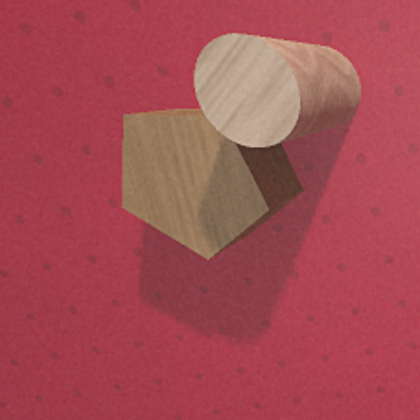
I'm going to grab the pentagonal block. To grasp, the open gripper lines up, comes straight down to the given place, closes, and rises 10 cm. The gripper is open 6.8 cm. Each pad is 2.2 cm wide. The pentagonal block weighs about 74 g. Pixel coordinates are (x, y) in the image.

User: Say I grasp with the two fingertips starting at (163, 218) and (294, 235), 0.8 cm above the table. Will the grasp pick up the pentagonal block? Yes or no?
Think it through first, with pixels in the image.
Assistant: Way in: clear.
The fingers overlap it by 3.4 cm from their tips.
They meet a corner or a slope.
That's too steep for friction to hold.
Answer: No
